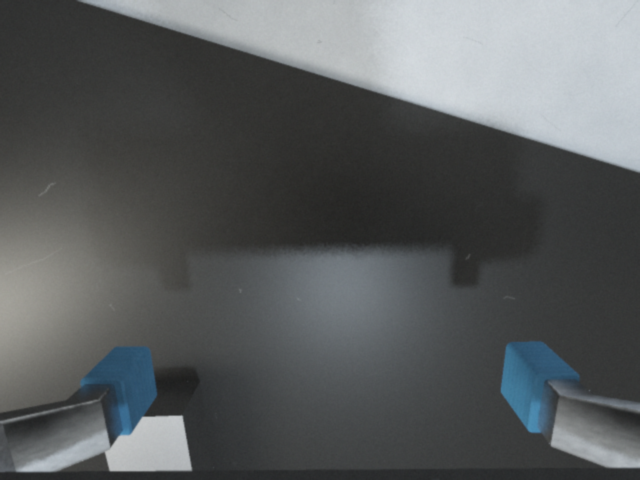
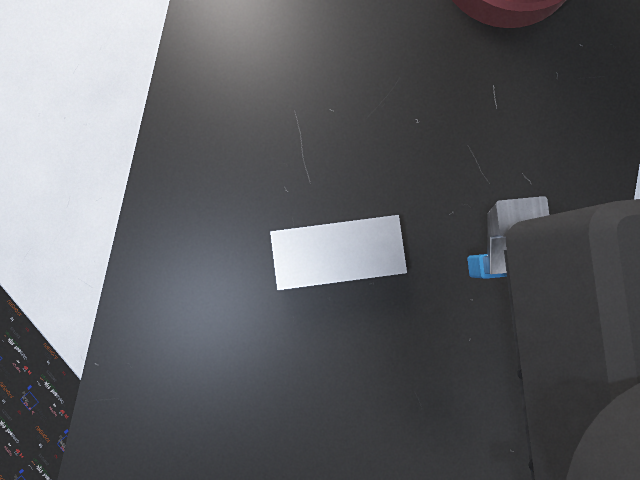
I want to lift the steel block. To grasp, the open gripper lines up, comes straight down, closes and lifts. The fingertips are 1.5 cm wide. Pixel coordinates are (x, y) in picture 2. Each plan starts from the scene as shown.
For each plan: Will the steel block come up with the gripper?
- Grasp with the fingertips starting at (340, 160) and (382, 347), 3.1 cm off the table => No.
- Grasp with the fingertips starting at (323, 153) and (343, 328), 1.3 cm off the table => Yes.
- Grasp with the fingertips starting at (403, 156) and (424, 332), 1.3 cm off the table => No.
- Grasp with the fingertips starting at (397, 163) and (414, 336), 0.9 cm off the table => Yes.
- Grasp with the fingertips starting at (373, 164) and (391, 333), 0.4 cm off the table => Yes.
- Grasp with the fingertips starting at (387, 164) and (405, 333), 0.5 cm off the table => Yes.
